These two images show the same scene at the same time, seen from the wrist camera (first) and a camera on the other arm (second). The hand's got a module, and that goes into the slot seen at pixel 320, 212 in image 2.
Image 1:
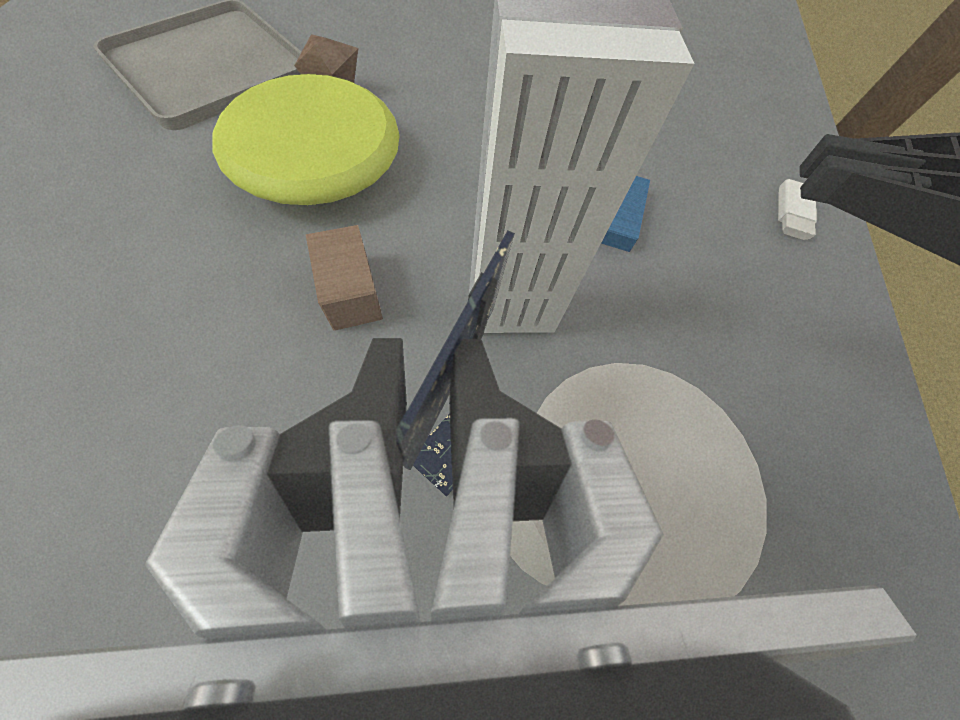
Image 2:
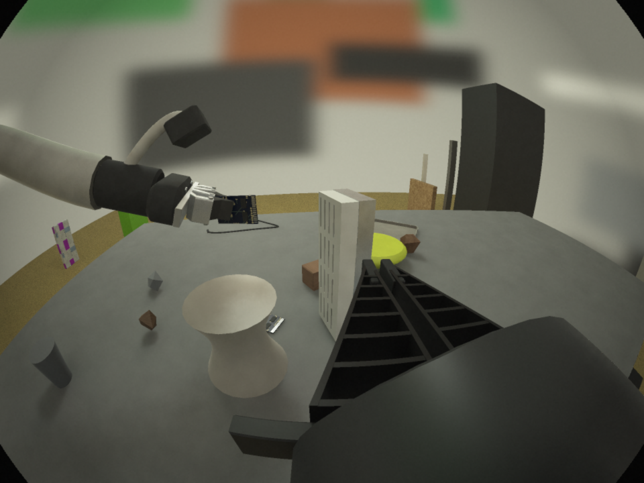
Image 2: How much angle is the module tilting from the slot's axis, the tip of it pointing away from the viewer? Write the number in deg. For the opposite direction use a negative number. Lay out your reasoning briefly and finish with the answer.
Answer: If it were straight, the module would be seen about 85° from end-on
It's seen about 111° from end-on
Its rear end leans 111 - 85 = 26° away from the viewer, so its tip points toward the viewer
So: -26

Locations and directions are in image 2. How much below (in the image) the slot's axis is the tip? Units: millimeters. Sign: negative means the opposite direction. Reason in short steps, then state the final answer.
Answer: Tip at (256, 209), slot at (320, 212)
Gap along the axis ≈ 62.8 mm
Pushed straight in, it lands at (316, 203)
Its miss has a component of 9.5 px toward the top of the picture
Scale that way ≈ 0.97 px/mm
Offset = 9.5 / 0.97 = 9.8 mm
So: -9.8

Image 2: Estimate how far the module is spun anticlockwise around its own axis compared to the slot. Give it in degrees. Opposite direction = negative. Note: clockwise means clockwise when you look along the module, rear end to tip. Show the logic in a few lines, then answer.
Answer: Across its tip, its midline runs from (255, 195) to (258, 223)
Matched to the slot, that would run from (255, 194) to (258, 223)
So it's rolled about 2° clockwise
So: -2

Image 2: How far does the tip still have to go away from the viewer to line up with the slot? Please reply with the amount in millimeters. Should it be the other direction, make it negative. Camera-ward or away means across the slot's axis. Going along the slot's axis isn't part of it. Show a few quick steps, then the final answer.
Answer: Image 2: tip at (256, 209), slot at (320, 212)
Image 1: tip at (499, 275), slot at (519, 126)
Let g be the gap along the axis, d the offset away from image 2's camera, and s the offset downward in image 2
s ≈ -9.8 mm
In image 2 it looks 62.1 mm out along the axis: 0.94 g + 0.35 d + 0.01 s = 62.1
In image 1 it looks -9.1 mm across the axis (right is positive): -1.0 d - 0.02 s = -9.1
Solving: g = 62.7 mm, d = 9.3 mm
So: -9.3

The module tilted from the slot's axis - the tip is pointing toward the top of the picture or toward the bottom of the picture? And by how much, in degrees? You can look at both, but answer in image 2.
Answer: 7° down

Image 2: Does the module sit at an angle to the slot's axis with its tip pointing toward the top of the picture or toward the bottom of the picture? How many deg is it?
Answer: 7° down
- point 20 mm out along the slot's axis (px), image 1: (525, 171)
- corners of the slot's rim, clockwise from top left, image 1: (523, 74), (533, 75), (515, 168), (508, 168)
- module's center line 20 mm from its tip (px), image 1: (463, 344)
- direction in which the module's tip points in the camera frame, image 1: [0.41, -0.82, 0.40]
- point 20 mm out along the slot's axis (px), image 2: (301, 214)
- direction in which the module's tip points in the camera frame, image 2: [0.99, 0.03, -0.10]
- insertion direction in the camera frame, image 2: [0.93, -0.14, 0.34]
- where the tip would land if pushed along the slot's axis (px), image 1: (484, 103)

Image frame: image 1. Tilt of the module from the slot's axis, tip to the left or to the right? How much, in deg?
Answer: 26° right
